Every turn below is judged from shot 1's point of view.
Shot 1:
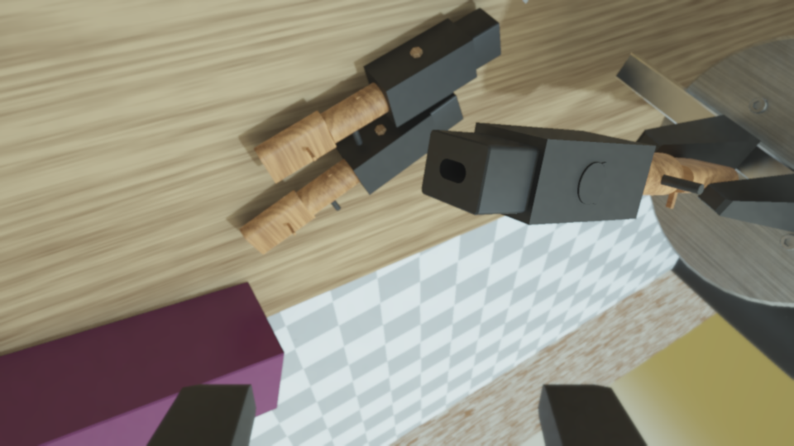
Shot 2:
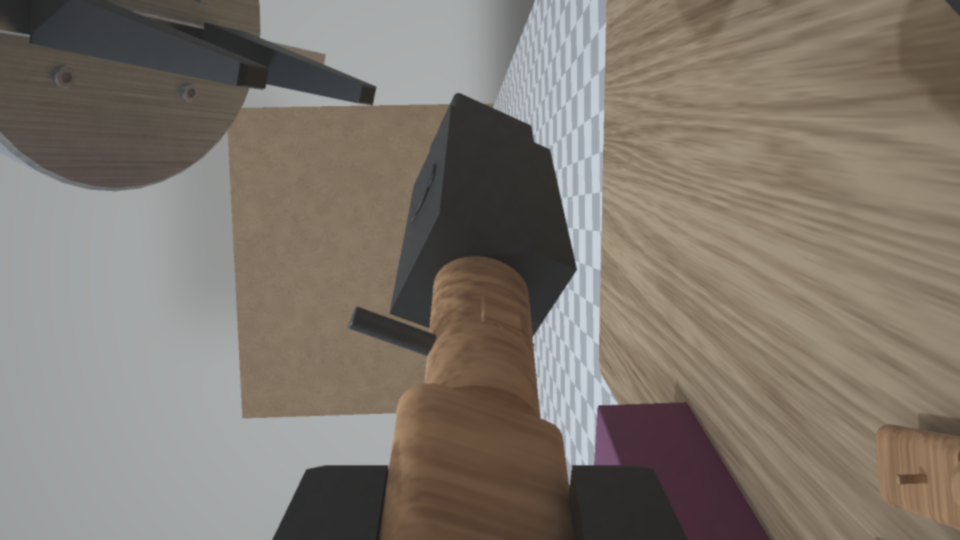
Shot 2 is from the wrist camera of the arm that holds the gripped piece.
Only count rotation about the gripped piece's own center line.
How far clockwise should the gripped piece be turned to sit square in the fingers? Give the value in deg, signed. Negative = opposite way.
25
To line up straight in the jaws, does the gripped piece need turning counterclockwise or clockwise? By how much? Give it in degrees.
25 degrees clockwise
